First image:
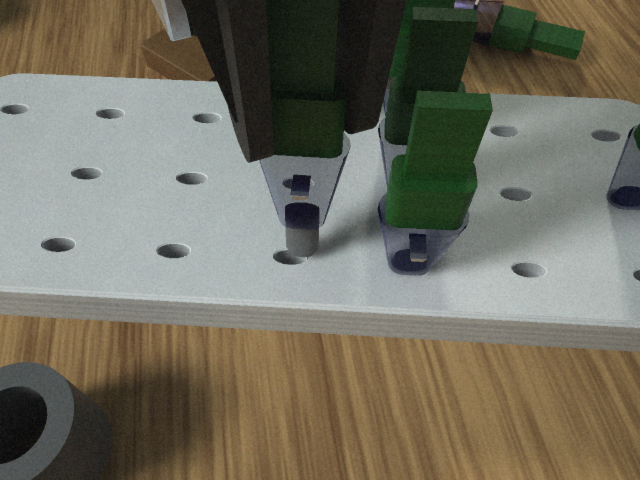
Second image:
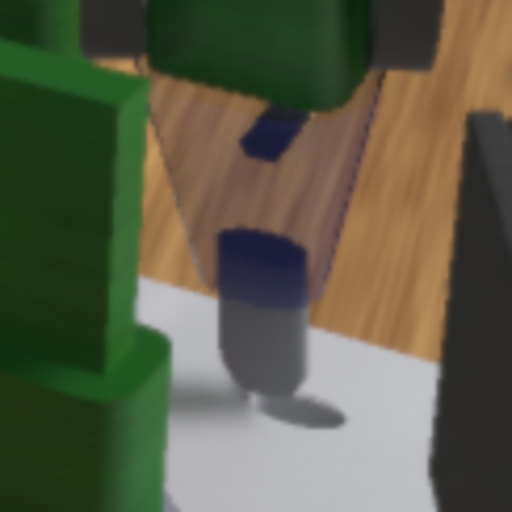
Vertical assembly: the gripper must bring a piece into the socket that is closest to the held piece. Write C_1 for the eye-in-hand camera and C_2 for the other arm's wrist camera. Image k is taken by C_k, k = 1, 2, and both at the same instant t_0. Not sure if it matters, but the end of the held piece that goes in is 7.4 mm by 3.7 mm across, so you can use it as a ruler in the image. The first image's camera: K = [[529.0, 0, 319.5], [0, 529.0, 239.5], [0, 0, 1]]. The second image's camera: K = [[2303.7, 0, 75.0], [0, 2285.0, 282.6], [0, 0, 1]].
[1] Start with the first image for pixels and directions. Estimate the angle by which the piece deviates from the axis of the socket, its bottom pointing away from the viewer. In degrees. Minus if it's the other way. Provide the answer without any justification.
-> -10

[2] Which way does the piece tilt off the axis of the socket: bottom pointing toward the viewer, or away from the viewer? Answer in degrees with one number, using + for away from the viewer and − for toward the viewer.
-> -10

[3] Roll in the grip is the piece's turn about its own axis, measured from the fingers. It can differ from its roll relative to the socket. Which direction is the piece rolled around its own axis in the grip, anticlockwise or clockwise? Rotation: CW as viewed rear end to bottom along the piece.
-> Clockwise

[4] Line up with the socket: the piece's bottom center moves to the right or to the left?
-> Left

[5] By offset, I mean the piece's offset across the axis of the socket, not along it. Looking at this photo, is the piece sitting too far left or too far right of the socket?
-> It's sitting too far right.

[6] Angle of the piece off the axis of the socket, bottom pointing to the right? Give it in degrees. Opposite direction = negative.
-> -2
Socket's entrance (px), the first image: (290, 256)
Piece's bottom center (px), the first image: (302, 252)
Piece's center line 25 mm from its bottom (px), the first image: (302, 168)
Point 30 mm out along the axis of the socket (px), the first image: (283, 172)
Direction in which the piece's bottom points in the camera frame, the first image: [-0.02, 0.68, 0.73]
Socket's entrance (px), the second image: (295, 408)
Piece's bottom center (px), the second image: (263, 383)
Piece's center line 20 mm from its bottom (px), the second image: (260, 185)
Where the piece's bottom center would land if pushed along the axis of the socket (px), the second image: (262, 399)
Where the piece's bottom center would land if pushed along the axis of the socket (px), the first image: (302, 256)
